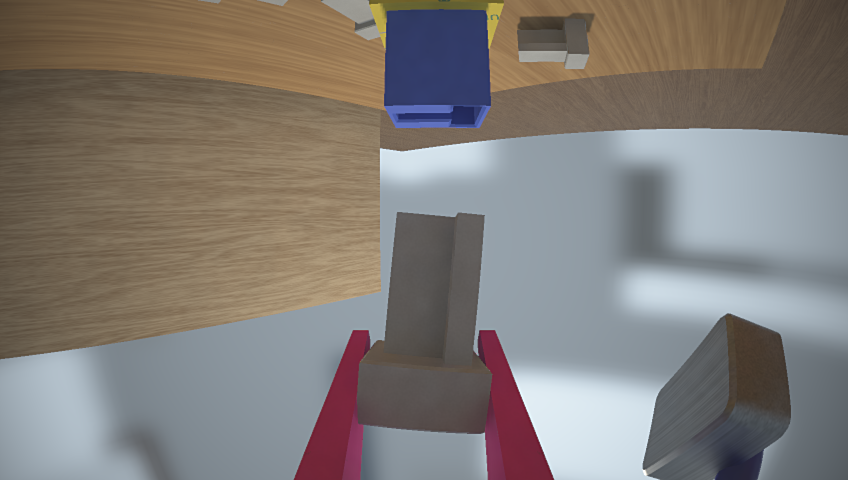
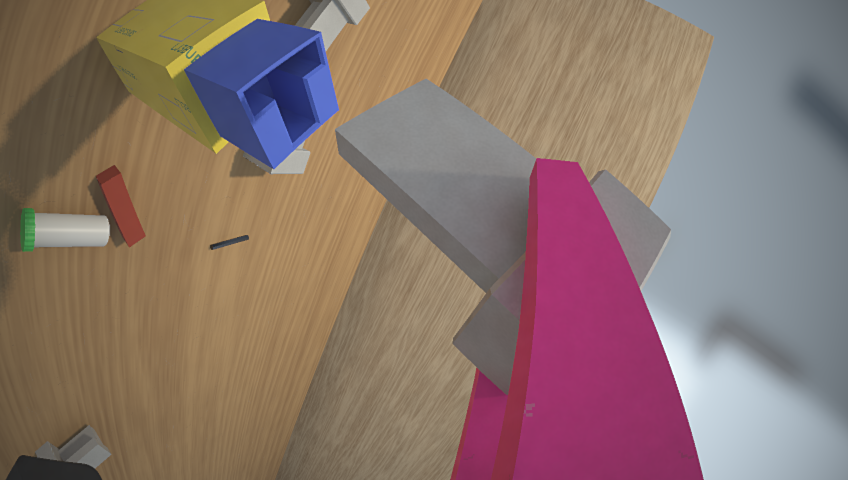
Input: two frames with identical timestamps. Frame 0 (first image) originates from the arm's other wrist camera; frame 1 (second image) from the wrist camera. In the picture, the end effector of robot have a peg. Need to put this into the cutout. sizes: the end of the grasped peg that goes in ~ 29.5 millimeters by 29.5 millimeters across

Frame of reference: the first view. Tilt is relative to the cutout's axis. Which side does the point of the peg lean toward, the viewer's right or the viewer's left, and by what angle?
The viewer's right, 5°
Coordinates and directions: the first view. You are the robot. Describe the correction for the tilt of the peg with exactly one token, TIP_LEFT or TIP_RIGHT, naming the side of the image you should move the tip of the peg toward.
TIP_LEFT
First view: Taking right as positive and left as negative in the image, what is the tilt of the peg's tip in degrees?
5°
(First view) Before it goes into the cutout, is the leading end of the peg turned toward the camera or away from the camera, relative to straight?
away
